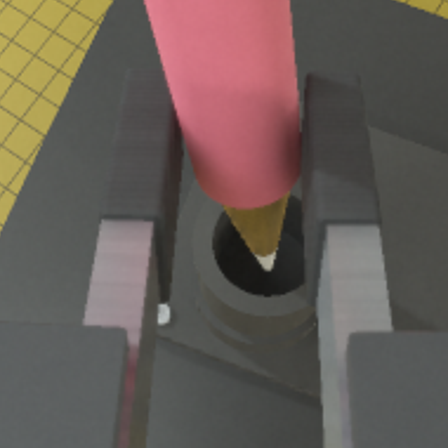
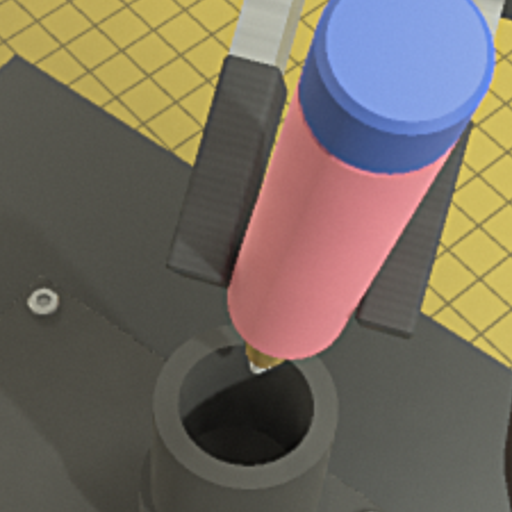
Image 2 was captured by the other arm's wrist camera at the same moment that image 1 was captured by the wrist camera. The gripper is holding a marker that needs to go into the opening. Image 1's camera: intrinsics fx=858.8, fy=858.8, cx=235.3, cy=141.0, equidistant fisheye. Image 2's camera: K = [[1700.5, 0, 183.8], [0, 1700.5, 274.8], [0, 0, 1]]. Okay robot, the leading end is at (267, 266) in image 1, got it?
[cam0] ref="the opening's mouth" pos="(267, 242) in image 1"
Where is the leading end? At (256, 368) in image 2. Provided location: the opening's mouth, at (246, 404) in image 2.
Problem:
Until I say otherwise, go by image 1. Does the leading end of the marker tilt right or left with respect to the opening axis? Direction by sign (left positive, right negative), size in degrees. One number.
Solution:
-6
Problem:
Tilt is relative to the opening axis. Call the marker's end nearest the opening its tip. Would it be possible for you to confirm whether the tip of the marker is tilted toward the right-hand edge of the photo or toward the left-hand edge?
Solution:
It is tilted toward the right-hand edge.
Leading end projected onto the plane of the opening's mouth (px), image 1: (267, 269)
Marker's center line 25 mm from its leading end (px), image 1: (257, 207)
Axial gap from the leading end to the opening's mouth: 0.0028 m
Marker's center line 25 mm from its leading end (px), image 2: (274, 329)
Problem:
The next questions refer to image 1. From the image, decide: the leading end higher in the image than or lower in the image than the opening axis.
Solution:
Lower
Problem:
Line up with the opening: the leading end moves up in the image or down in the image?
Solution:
Up
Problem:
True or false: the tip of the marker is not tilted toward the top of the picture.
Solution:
True
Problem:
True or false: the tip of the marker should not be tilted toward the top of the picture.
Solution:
False
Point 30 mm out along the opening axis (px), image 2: (257, 315)
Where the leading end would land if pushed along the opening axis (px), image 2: (255, 375)
